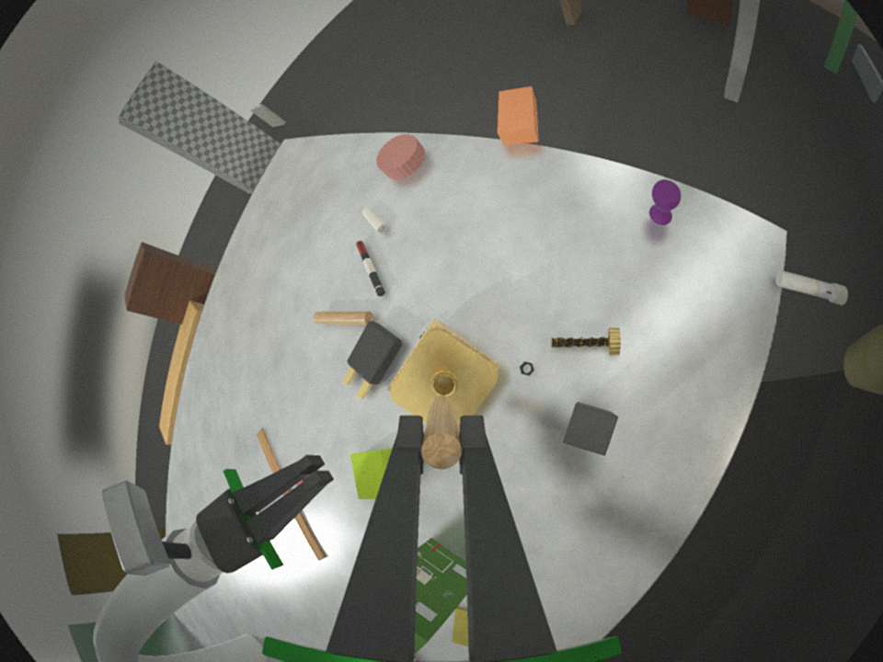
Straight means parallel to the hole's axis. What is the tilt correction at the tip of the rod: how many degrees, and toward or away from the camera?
8° toward the camera

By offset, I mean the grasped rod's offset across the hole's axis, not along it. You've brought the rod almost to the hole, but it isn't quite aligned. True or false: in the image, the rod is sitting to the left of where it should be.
True

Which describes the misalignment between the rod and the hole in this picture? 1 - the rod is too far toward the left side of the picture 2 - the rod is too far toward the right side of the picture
1

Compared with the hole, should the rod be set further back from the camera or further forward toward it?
Further back
